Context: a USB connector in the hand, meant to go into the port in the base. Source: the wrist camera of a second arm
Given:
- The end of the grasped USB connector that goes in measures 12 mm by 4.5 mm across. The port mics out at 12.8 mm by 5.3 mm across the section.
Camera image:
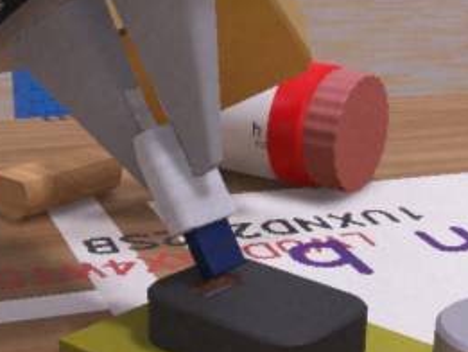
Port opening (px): (216, 286)
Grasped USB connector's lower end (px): (225, 271)
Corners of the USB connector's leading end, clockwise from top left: (202, 281), (214, 276), (247, 262), (235, 267)
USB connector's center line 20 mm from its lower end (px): (191, 195)
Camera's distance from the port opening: 27.5 cm
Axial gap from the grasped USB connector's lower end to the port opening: 2.7 mm
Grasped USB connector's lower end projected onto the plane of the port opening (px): (225, 282)
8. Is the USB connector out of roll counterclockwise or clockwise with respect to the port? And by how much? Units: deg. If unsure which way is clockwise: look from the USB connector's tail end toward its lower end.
0°
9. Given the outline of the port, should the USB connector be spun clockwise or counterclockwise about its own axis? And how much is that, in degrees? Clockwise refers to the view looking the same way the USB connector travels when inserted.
0°
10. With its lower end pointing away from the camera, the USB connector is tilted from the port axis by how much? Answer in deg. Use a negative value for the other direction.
-24
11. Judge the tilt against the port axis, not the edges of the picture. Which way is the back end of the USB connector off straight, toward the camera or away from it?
Away from the camera, by 24°.
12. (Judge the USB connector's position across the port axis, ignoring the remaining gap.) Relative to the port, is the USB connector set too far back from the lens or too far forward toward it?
Too far back from the lens, 2.7 mm.
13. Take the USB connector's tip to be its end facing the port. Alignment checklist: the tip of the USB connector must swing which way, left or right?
left
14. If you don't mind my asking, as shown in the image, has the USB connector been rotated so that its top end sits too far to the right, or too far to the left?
Its top end sits 25° too far to the left.
